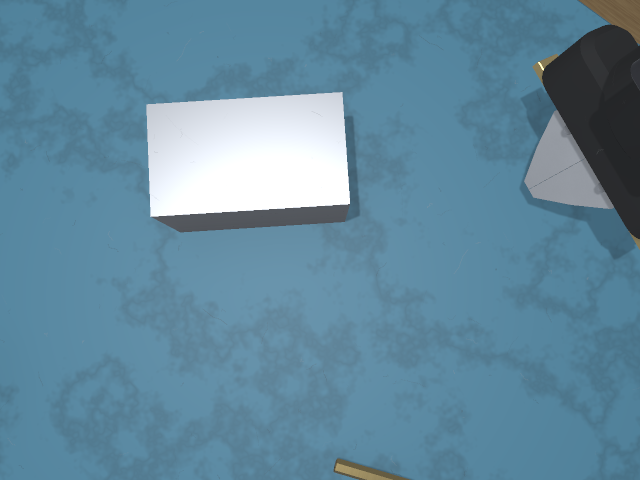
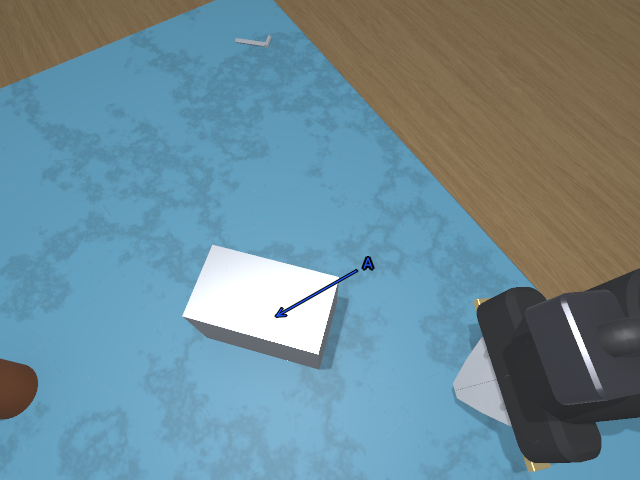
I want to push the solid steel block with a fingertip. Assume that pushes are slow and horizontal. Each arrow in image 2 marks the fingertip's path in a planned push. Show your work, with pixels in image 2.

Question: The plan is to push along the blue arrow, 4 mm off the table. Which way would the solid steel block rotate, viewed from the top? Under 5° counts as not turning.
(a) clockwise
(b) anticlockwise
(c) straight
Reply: Center of mass: [268, 309]
Path: [356, 270] to [276, 315]
Looking along the push, its line passes 1 mm right of the center of mass.
The fingertip meets that side 44° from head-on, so it slides along it, and the force ends up left of the center of mass.
That turns it clockwise.
Answer: a
